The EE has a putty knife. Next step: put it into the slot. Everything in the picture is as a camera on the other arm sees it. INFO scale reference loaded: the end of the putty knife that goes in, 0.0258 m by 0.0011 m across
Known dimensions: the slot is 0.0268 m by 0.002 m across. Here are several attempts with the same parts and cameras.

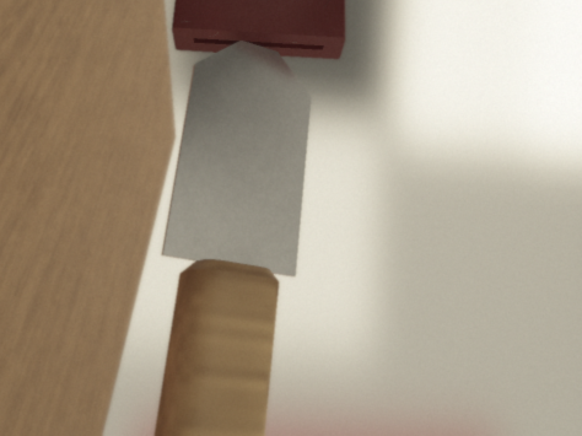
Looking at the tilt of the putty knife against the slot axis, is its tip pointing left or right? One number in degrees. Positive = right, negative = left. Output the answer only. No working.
+4
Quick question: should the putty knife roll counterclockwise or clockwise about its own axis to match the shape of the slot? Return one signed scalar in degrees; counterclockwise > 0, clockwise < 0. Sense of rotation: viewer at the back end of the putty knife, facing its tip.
+24
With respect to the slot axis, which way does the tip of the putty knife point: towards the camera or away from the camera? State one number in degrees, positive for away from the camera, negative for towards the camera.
0
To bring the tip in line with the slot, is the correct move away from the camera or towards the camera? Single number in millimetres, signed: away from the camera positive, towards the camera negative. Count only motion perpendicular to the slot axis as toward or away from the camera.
-0.3
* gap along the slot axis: 0.4 mm

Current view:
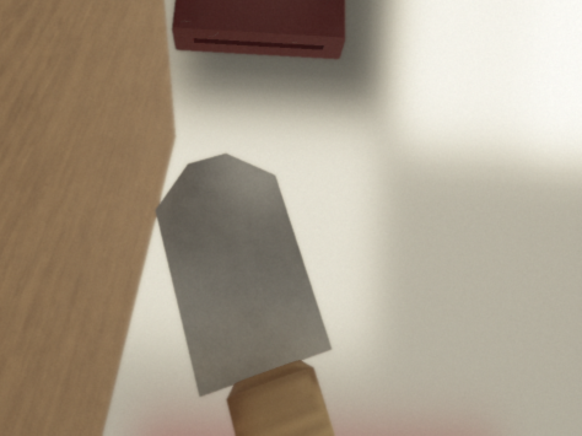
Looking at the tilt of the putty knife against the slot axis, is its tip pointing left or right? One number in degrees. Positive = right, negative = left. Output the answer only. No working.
-19
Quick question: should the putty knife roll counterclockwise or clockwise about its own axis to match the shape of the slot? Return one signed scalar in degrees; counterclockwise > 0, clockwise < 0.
0
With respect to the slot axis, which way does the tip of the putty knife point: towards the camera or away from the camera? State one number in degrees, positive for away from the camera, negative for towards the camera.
+5
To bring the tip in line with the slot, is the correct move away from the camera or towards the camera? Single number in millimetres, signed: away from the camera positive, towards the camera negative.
-16.5
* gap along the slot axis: 20.0 mm

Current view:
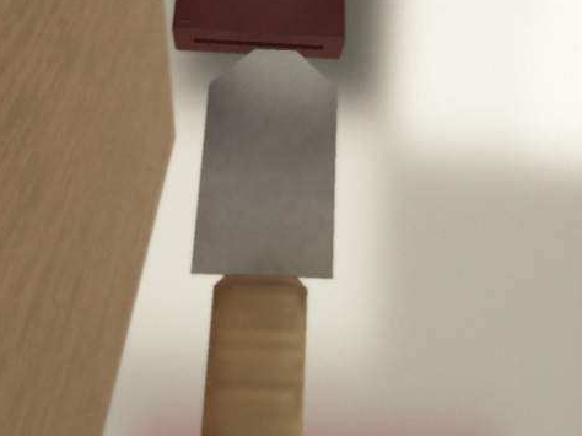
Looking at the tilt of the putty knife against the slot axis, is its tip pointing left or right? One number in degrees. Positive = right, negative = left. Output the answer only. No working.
+1
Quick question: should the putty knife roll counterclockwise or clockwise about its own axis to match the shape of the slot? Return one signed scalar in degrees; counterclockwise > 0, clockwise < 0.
-4
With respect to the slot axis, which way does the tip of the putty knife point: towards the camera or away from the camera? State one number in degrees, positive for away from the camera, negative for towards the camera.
-4
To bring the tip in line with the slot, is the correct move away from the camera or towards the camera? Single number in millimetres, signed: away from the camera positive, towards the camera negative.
+1.1
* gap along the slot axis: 1.8 mm

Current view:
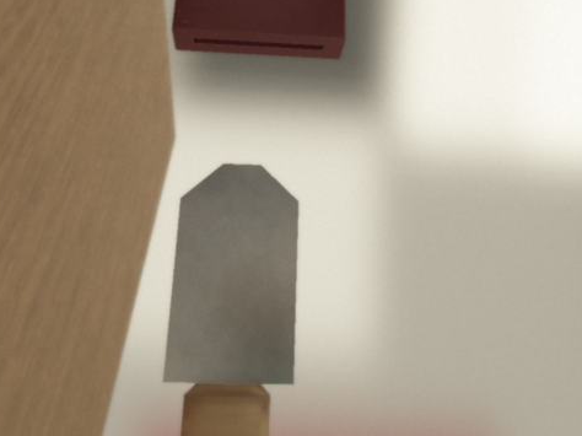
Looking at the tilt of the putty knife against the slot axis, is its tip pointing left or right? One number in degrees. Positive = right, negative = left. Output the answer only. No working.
0
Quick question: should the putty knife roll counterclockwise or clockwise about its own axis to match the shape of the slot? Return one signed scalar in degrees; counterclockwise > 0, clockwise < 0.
-2
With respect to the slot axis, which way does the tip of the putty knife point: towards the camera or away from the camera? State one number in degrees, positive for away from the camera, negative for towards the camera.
-3
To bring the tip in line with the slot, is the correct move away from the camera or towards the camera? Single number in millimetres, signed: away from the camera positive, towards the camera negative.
-21.5
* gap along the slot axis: 19.3 mm

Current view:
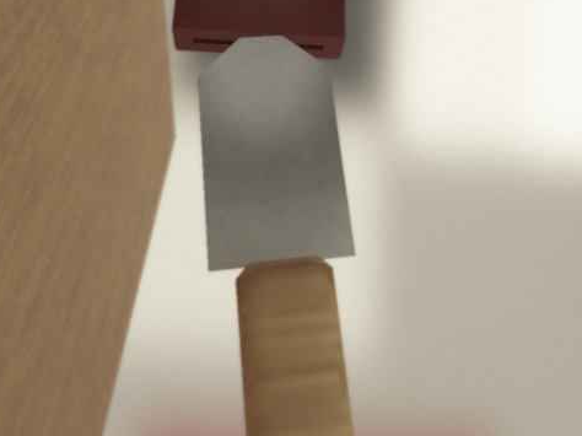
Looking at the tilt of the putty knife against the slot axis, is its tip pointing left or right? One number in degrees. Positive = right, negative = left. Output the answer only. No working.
-8
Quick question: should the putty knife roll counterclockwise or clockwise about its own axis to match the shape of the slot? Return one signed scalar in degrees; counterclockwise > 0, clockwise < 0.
0
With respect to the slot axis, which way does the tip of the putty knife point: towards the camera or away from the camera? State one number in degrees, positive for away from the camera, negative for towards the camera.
0
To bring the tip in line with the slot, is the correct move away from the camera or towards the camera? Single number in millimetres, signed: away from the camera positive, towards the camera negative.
+4.5
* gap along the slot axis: 0.7 mm

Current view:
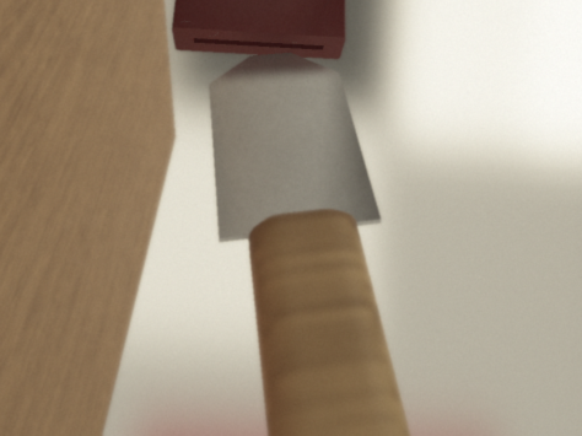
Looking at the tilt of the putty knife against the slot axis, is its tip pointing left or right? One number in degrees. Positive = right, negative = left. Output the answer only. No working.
-8
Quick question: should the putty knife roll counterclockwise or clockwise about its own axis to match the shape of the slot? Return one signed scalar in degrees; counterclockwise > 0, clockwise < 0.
-2
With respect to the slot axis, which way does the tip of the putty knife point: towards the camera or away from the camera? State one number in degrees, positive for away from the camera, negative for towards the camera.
+26
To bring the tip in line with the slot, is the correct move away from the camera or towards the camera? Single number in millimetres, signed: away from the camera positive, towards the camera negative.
-0.2
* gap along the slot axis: 2.3 mm
